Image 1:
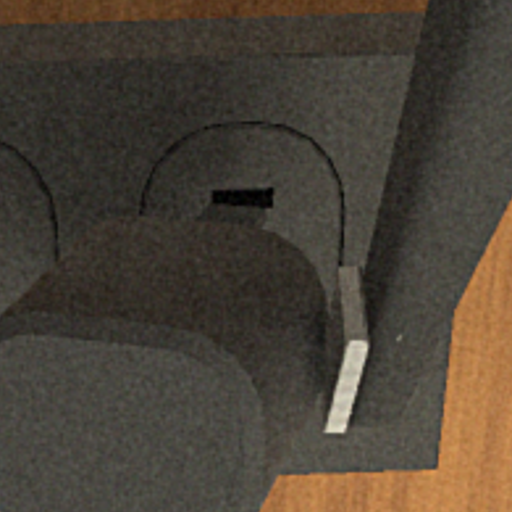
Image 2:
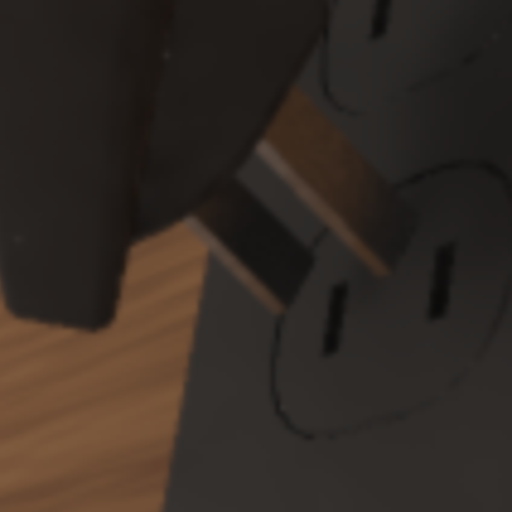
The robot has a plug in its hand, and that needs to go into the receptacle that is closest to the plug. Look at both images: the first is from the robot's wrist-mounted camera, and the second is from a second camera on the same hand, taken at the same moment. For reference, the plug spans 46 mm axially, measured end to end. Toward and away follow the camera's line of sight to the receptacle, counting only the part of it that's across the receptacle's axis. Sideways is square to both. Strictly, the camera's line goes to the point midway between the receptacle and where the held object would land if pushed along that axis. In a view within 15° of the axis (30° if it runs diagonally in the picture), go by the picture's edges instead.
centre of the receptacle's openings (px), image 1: (241, 256)
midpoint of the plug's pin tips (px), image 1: (236, 269)
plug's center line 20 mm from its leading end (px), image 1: (187, 337)
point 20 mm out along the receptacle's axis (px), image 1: (258, 320)
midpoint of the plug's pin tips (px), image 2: (348, 269)
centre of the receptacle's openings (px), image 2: (386, 300)
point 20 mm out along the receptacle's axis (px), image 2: (205, 203)
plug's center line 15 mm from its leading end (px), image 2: (228, 146)
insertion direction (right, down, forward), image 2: [0.80, 0.33, 0.50]
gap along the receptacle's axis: 5 mm
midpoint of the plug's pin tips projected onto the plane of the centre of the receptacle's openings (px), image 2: (388, 291)
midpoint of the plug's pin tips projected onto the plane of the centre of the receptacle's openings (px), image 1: (233, 256)
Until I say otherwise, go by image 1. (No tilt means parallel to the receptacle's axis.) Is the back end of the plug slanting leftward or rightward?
It slants leftward.
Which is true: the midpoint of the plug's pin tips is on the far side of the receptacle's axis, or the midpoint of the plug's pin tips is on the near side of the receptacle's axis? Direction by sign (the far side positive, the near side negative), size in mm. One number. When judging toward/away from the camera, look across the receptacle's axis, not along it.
0
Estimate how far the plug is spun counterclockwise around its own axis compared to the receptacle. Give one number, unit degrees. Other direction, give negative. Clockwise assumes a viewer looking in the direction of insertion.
-1
